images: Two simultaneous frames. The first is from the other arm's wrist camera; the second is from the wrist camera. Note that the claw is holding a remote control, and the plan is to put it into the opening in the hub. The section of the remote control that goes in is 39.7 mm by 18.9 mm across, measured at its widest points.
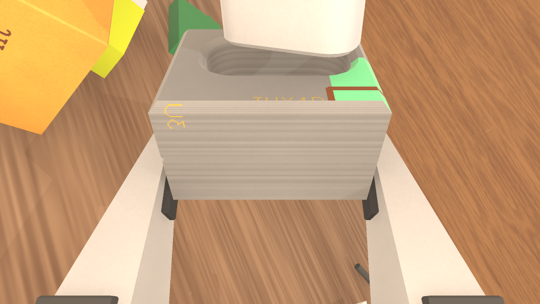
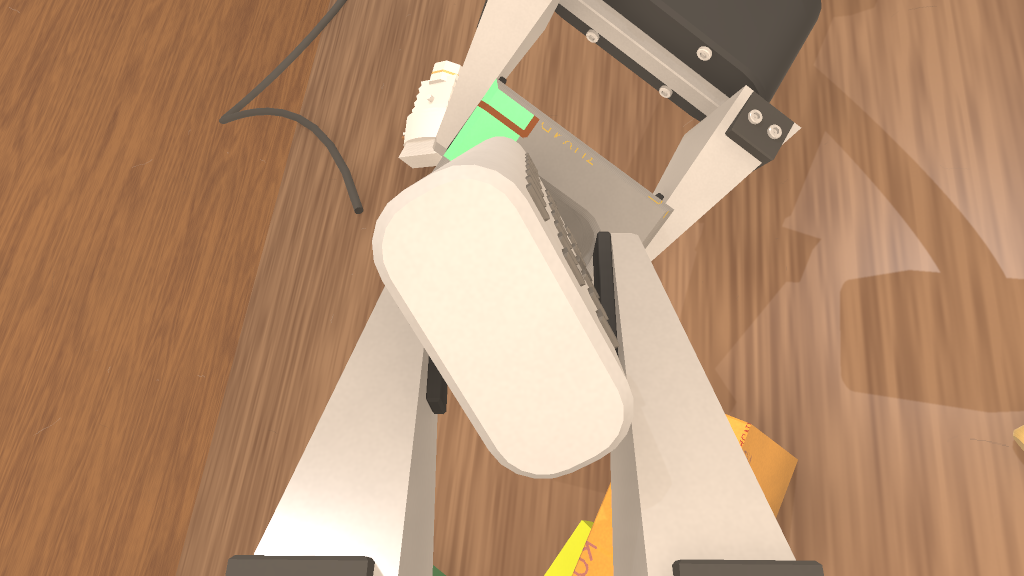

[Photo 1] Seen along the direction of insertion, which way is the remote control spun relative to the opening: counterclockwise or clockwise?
It's spun clockwise.
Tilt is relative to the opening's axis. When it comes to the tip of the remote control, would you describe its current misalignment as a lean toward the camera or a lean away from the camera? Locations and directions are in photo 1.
Toward
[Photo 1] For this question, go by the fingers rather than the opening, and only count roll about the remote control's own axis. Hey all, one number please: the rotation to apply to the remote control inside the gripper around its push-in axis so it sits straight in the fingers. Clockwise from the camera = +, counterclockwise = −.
29°
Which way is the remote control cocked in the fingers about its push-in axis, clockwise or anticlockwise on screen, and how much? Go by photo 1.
anticlockwise, 29°
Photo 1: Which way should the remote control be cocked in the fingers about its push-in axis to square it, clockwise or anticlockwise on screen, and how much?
clockwise, 29°
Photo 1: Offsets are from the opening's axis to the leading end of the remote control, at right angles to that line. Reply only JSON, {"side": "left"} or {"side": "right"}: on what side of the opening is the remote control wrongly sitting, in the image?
{"side": "right"}
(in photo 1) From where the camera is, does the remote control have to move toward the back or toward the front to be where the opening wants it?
back
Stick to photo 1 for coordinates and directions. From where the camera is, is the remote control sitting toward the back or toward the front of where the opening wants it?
front
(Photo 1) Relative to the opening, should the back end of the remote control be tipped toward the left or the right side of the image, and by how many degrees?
Toward the right side, 2 degrees
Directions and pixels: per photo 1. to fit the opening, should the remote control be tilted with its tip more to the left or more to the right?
left
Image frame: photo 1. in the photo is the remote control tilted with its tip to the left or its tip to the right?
right
